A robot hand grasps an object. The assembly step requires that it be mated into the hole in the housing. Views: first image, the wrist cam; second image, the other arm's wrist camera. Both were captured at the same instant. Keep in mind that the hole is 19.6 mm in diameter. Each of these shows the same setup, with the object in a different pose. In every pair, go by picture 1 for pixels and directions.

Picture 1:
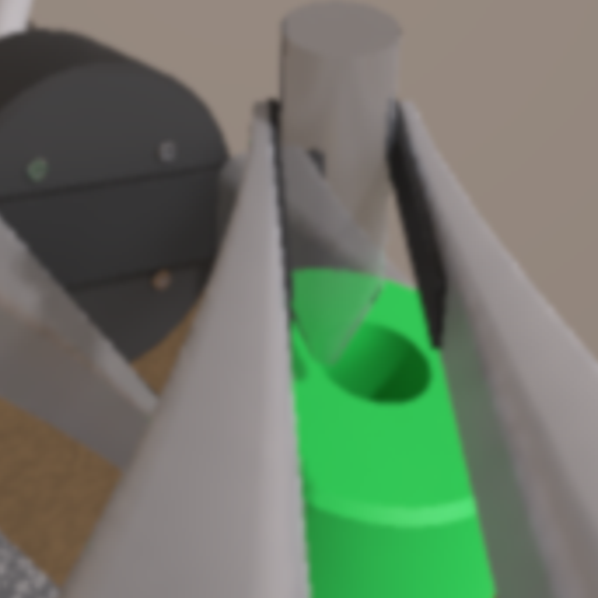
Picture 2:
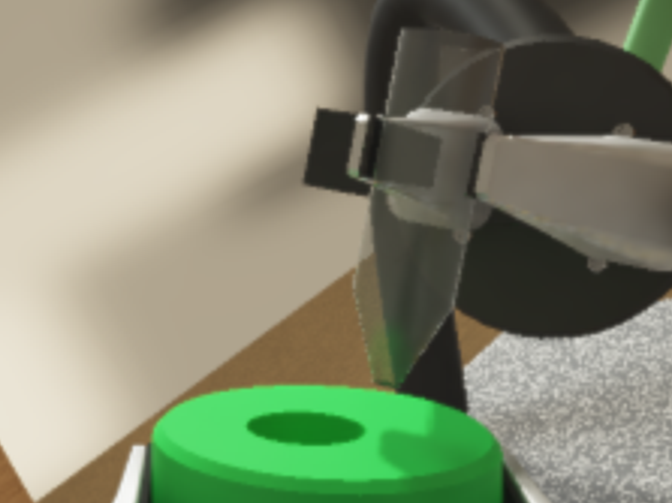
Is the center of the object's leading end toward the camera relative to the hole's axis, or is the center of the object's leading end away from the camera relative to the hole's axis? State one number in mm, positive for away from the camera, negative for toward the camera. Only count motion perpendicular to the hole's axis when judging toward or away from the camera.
-10.9

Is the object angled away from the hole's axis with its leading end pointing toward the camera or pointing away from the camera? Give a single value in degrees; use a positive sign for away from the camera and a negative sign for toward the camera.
6

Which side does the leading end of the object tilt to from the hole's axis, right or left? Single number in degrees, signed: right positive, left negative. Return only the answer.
7
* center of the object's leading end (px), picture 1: [324, 355]
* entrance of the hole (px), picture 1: [373, 360]

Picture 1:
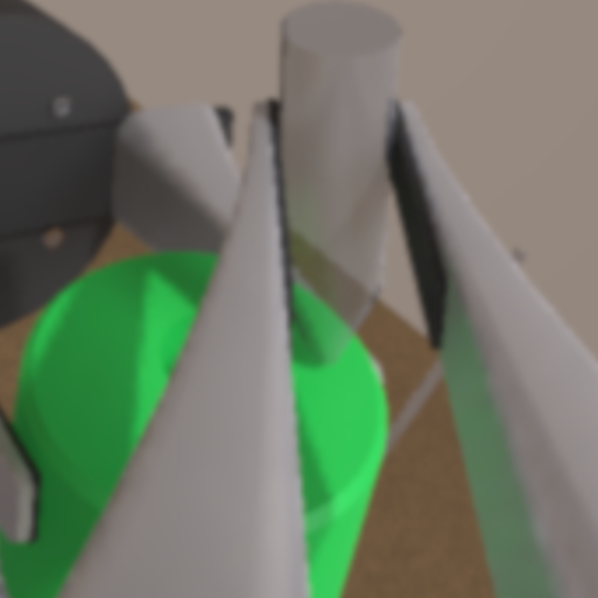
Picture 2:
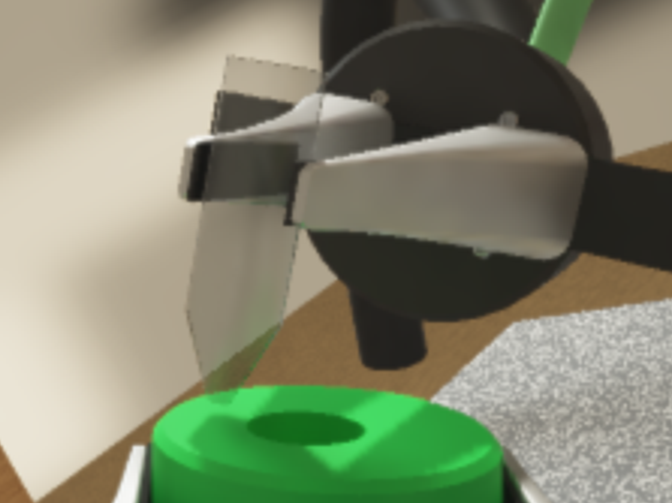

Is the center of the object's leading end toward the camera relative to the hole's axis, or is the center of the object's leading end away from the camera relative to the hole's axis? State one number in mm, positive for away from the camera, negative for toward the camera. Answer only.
4.2

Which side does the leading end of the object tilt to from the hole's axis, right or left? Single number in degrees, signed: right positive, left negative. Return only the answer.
10
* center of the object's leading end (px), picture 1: [324, 355]
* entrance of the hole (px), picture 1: [221, 357]

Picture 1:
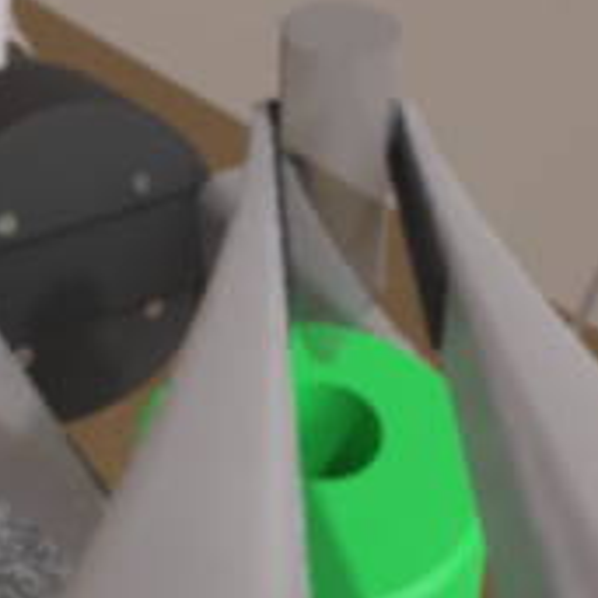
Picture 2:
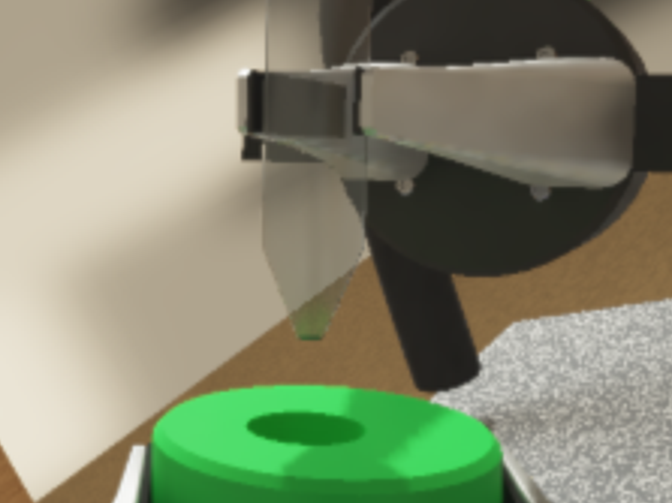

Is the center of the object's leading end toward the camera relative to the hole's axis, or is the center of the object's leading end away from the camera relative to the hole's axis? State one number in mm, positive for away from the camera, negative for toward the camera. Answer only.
0.1

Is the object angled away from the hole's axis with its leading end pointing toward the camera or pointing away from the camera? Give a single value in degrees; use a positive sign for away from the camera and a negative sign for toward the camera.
0

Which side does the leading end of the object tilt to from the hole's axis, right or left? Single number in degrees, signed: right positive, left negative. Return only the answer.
0
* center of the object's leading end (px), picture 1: [324, 355]
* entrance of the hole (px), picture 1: [322, 428]

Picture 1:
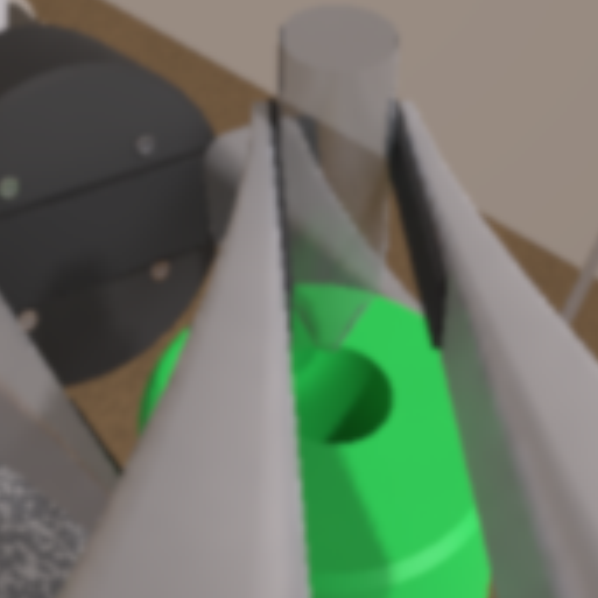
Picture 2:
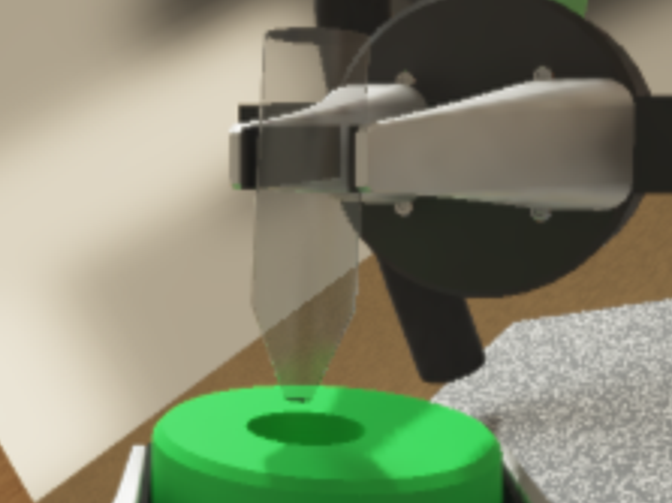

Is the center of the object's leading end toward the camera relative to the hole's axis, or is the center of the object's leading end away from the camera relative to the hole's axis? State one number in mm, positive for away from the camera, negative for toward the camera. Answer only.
4.6

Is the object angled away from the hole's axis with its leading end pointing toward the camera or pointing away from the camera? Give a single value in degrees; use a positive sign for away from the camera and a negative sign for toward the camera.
3

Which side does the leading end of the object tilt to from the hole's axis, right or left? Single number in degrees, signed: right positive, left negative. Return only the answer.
0
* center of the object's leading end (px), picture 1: [326, 341]
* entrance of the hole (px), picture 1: [331, 392]
